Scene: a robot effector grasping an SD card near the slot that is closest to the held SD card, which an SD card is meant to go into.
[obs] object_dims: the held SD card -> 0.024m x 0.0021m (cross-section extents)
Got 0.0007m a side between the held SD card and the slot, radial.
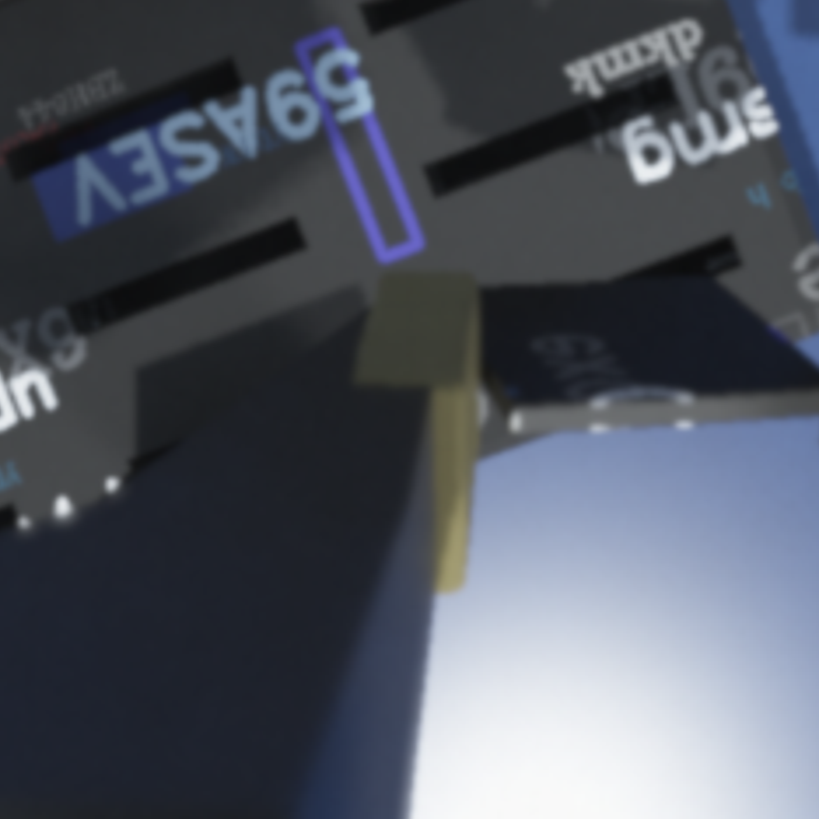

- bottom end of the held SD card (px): [576, 292]
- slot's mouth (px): [614, 296]
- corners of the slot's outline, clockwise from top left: [484, 326], [731, 231], [744, 266], [497, 360]
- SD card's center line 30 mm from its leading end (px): [677, 403]
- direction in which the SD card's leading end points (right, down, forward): [-0.16, -0.23, 0.96]
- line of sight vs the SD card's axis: 20°
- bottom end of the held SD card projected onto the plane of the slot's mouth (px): [580, 260]
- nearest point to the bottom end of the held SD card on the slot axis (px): [615, 333]

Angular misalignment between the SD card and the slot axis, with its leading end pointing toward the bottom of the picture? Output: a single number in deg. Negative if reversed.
-7

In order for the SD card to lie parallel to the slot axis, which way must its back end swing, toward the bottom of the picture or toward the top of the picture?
up

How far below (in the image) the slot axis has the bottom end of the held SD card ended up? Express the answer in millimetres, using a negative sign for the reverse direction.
-3.5

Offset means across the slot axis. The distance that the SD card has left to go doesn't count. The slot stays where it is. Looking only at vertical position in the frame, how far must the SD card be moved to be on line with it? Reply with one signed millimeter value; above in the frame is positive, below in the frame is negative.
-3.5 mm

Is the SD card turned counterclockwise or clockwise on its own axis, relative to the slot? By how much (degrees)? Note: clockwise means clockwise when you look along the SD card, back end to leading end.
clockwise, 22°

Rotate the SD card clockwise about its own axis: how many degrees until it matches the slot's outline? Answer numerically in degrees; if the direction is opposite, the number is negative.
-22

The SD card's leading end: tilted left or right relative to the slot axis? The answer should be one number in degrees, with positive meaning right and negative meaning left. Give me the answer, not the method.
-15

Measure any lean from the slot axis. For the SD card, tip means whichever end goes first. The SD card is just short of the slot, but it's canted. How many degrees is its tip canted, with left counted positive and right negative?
+15°
